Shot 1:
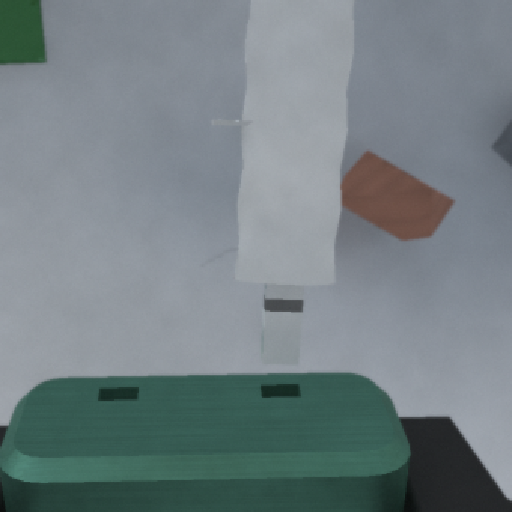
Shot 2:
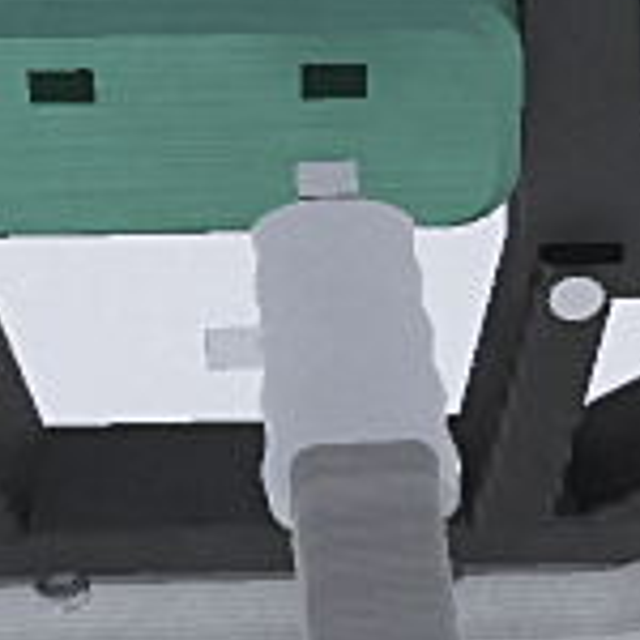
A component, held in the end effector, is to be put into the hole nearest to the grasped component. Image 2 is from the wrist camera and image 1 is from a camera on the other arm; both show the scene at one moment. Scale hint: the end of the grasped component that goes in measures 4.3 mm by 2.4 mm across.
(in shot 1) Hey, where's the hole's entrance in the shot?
(280, 390)

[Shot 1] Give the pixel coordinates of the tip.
(279, 361)

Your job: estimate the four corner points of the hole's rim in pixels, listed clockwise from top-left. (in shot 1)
(260, 384), (298, 383), (301, 396), (261, 397)

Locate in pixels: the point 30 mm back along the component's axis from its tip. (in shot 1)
(296, 91)

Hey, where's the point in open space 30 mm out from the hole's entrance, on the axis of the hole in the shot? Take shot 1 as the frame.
(288, 150)

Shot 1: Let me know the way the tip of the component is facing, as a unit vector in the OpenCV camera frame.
[-0.04, 0.96, 0.28]

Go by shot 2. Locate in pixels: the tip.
(326, 176)

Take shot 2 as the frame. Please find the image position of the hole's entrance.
(333, 81)

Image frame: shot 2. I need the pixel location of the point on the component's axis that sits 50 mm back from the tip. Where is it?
(369, 533)

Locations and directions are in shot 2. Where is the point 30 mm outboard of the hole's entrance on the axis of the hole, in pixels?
(334, 342)

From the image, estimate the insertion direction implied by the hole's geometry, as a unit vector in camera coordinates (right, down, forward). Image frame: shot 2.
[-0.03, -0.69, 0.72]

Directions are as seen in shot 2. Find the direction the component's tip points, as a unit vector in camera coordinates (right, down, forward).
[-0.09, -0.51, 0.86]

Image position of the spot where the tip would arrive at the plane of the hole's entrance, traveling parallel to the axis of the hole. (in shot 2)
(326, 126)

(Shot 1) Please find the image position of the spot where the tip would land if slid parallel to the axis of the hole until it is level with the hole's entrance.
(277, 407)

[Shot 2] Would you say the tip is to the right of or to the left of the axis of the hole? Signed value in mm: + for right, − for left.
-0.5

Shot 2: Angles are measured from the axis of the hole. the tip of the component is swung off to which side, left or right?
left

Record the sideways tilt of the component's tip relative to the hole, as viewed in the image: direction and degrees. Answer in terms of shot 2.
Left, 3°

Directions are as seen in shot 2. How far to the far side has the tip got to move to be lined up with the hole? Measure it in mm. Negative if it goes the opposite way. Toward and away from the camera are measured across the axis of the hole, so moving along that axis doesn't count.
-4.0

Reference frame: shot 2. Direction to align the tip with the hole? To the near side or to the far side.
near side

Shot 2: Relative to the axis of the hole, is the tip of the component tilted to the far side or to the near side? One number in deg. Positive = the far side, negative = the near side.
13

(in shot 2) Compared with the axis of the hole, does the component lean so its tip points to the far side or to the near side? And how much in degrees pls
far side, 13 deg
